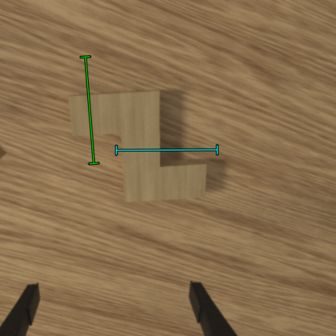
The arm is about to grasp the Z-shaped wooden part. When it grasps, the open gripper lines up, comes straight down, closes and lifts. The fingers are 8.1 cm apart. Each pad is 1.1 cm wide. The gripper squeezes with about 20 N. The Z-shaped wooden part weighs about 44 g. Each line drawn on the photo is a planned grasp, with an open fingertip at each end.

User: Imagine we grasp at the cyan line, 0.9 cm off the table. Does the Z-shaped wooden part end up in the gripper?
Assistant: Yes
